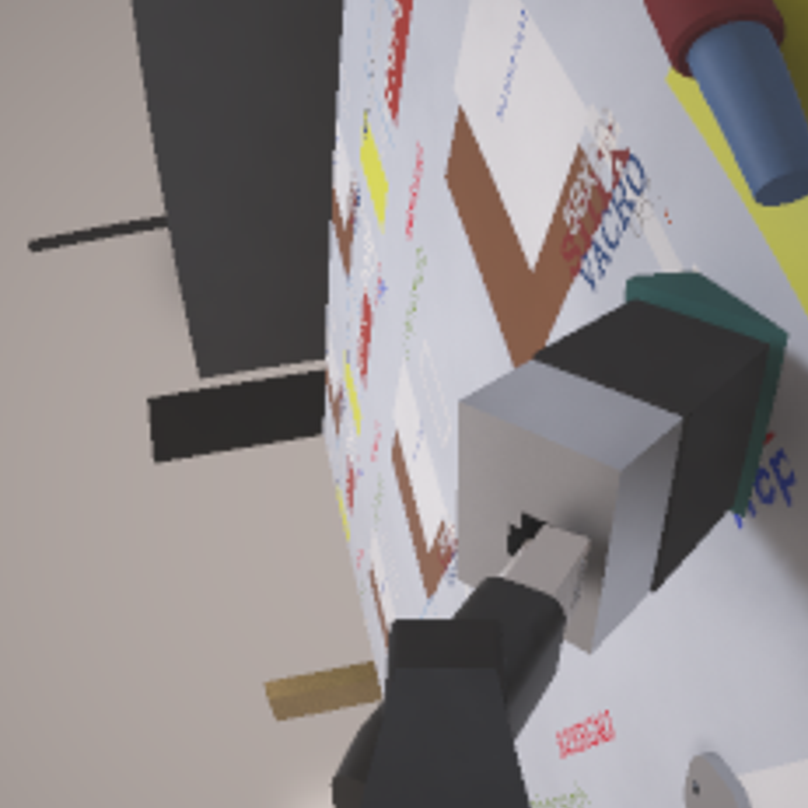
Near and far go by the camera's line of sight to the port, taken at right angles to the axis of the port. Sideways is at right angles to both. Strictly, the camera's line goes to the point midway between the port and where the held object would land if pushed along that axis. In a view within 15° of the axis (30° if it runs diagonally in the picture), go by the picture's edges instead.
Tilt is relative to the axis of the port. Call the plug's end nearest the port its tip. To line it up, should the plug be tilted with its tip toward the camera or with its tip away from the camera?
Tilt it 10° with its tip toward the camera.
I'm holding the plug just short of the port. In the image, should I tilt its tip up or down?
Down
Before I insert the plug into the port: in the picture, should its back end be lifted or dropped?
Lifted
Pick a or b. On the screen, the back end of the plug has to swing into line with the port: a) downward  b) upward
b
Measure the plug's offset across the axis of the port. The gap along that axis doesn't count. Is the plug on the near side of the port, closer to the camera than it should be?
Yes
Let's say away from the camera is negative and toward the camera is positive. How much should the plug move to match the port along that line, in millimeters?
-4.8 mm
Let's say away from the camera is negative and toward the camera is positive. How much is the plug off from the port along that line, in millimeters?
+4.8 mm
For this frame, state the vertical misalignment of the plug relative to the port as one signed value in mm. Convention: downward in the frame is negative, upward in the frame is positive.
-3.2 mm
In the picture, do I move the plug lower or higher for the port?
Move it higher in the picture.
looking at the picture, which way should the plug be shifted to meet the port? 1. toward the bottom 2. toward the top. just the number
2
